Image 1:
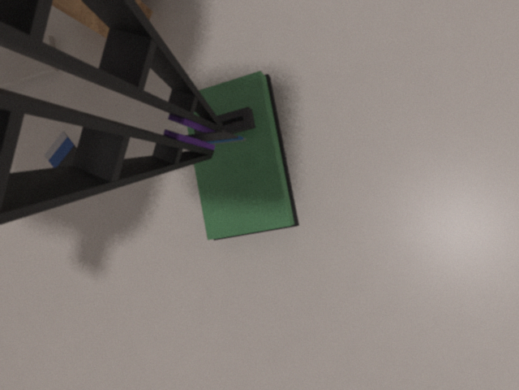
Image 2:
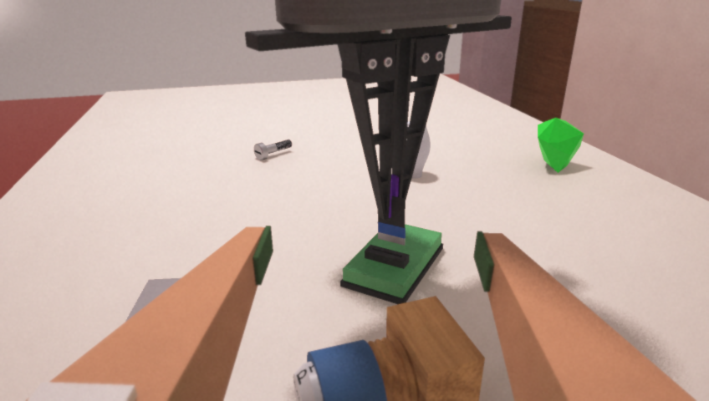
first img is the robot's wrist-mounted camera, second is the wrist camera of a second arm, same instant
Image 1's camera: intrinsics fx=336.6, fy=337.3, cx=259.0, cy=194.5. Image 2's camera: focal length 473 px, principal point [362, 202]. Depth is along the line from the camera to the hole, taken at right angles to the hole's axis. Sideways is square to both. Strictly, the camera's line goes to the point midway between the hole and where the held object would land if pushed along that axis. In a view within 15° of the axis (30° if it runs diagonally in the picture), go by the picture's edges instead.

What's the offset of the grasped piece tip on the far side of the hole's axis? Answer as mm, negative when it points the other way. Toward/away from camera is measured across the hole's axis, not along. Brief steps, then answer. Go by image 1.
Image 1: tip at [224, 142], hole at [221, 123]
Image 2: tip at [391, 241], hole at [386, 252]
Let g be the gap along the axis, d the offset away from image 1's camera, and s the offset downward in image 1
s ≈ 5.7 mm
In image 1 it looks -3.6 mm out along the axis: 0.44 g + 0.9 d - 0.05 s = -3.6
In image 2 it looks 5.7 mm out along the axis: 0.85 g - 0.45 d + 0.28 s = 5.7
Solving: g = 2.3 mm, d = -4.8 mm
=> -4.8

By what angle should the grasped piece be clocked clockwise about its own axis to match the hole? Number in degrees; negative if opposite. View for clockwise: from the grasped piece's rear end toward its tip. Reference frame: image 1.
-7

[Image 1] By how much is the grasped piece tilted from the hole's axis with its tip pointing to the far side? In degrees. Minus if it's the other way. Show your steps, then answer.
If it were straight, the grasped piece would be seen about 24° from end-on
It's seen about 19° from end-on
Its rear end leans 24 - 19 = 5° to the near side, so its tip points to the far side
=> 5

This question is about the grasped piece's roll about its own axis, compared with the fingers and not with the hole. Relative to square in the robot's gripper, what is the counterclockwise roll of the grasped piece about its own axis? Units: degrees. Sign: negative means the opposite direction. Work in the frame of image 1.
24

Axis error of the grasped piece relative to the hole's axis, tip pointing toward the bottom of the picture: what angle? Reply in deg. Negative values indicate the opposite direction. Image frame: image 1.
-1

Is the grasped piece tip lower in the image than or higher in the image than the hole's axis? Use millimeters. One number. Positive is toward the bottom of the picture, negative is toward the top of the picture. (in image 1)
5.7
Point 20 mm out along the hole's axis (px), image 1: [195, 111]
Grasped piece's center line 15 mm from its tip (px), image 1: [209, 138]
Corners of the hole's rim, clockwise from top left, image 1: [199, 127], [242, 115], [243, 120], [200, 131]
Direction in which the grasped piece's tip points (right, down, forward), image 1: [0.22, -0.07, 0.97]
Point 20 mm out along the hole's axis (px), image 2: [387, 218]
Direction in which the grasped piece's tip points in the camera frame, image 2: [0.03, 0.94, 0.35]
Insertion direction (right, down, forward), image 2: [0.01, 0.90, 0.44]
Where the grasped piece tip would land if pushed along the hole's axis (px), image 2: [391, 245]
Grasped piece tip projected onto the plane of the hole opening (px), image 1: [226, 143]

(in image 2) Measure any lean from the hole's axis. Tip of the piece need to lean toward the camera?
No

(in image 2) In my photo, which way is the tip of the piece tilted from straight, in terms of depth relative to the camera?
Toward the camera
